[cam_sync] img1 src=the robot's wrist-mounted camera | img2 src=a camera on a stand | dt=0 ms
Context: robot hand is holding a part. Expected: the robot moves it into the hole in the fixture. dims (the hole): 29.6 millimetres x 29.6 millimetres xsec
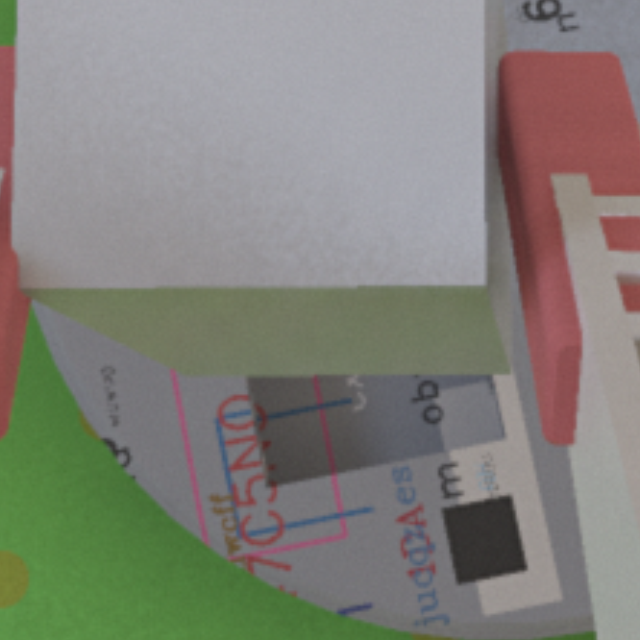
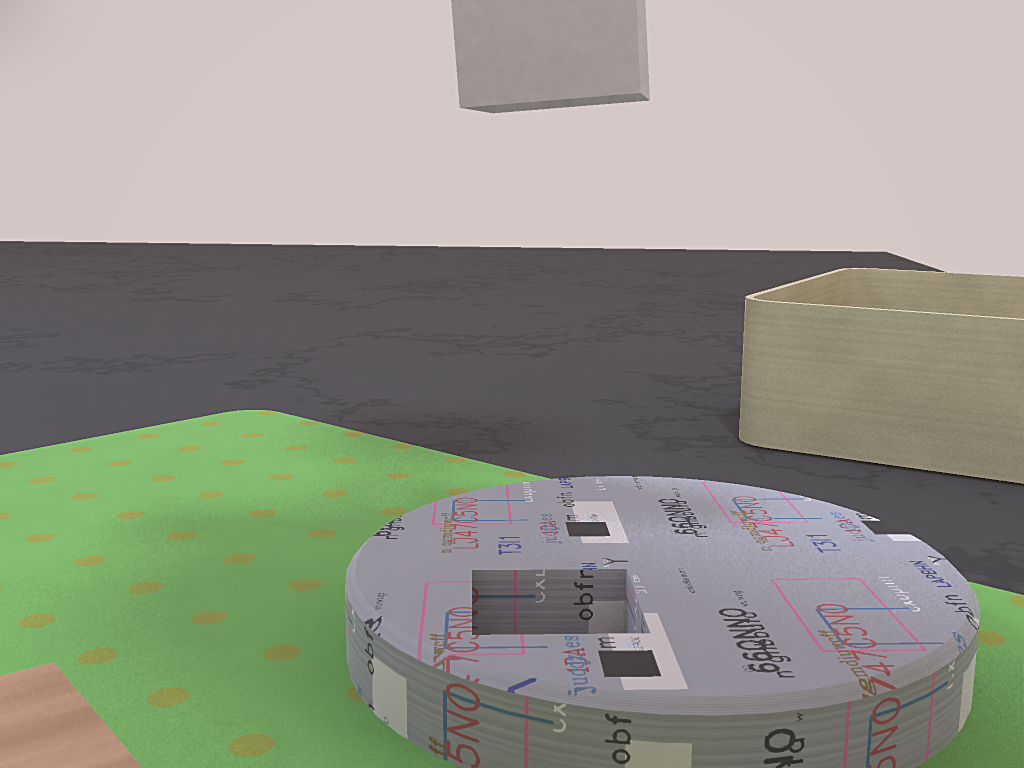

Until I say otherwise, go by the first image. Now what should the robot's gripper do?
Tilt the part's top 4.4° right, pivoting on its leading end. Roll it 11.7° counterclockwise, as seen from its top. Shift the part 3 mm down in the image. Then slide it straight in.

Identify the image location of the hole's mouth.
(362, 343)

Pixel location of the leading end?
(348, 213)

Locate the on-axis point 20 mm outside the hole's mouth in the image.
(360, 326)

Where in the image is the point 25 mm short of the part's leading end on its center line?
(318, 166)

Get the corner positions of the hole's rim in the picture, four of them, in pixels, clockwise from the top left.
(219, 250), (455, 202), (506, 439), (266, 488)

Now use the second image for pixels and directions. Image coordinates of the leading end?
(560, 104)

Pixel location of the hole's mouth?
(555, 599)

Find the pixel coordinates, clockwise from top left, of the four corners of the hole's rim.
(472, 570), (626, 569), (650, 633), (471, 634)

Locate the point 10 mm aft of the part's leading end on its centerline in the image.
(556, 41)

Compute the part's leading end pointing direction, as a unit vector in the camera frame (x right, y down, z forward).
[0.07, 0.98, 0.19]

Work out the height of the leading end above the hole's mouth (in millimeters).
86

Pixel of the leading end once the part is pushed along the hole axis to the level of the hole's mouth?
(554, 593)

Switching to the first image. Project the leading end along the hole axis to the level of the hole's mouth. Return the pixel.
(357, 322)
